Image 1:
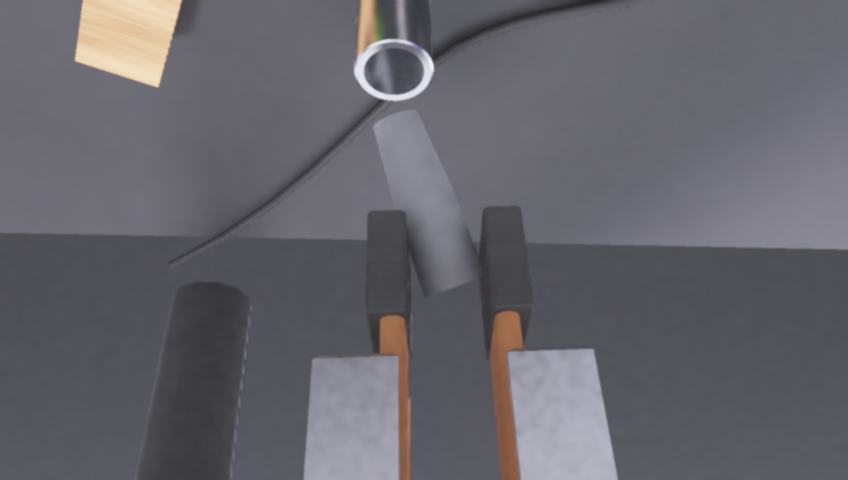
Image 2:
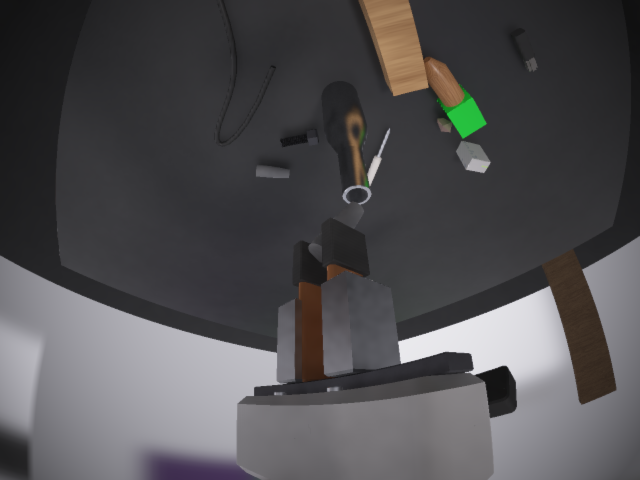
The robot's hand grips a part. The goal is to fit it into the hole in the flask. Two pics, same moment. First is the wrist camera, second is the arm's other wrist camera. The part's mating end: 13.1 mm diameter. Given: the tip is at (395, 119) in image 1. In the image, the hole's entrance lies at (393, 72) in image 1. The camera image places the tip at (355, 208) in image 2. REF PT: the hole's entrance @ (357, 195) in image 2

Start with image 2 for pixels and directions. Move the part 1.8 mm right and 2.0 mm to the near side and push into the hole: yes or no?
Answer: No. That move goes the wrong way. Swing the part's rear end 33 deg right and 12 deg to the far side, pivoting on its tip. Move the part 1.8 mm right and 2.0 mm to the far side. Then push it straight in.
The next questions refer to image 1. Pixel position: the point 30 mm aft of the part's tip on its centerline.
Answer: (442, 250)
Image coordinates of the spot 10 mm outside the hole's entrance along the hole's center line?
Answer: (394, 104)
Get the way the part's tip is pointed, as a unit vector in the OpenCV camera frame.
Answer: [-0.34, -0.94, 0.07]
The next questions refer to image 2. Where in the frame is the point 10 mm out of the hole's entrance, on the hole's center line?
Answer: (359, 208)
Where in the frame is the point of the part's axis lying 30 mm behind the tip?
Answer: (328, 243)
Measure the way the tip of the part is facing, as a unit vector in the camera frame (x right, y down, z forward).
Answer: [0.54, -0.65, 0.53]
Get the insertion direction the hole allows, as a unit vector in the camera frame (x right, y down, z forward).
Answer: [-0.03, -0.82, 0.57]
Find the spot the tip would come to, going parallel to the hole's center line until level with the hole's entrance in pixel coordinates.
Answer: (353, 194)
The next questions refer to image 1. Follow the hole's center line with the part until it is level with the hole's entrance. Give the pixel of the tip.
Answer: (395, 81)
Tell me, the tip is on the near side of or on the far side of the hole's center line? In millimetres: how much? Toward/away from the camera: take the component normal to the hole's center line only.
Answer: Far side, 2.7 mm
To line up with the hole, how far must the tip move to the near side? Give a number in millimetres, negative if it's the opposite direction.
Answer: 2.7
